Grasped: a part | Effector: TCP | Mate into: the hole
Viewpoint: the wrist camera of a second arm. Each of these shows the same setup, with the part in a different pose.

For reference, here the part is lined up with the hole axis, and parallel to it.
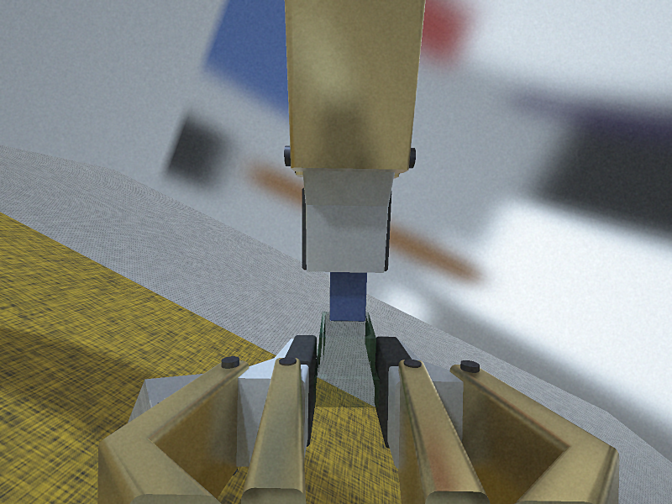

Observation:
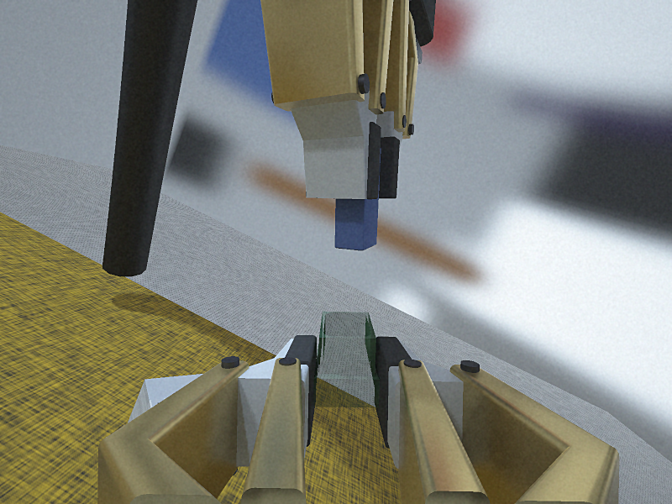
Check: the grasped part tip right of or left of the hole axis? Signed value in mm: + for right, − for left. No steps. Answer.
3.0

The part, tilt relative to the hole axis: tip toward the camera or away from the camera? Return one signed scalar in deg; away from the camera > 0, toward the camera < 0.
2

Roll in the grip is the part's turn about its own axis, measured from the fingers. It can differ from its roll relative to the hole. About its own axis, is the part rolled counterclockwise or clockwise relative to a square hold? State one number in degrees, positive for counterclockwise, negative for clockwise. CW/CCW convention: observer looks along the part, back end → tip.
0

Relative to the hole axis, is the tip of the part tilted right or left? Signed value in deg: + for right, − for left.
0

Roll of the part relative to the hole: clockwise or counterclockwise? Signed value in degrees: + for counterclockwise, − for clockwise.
-26

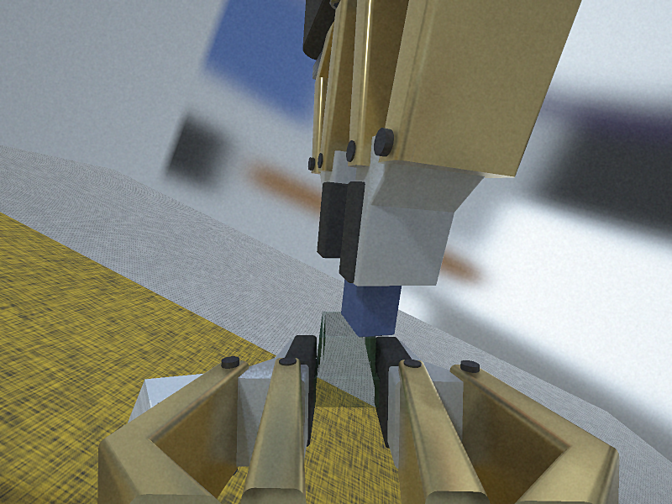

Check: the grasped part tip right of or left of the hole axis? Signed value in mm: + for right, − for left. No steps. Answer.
6.6

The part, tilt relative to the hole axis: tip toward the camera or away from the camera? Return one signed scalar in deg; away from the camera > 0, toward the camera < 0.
2

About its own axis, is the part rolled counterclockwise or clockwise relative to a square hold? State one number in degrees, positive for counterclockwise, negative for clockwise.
0

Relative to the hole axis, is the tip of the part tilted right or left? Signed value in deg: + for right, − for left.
-5

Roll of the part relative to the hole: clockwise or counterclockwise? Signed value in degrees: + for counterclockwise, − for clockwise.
18
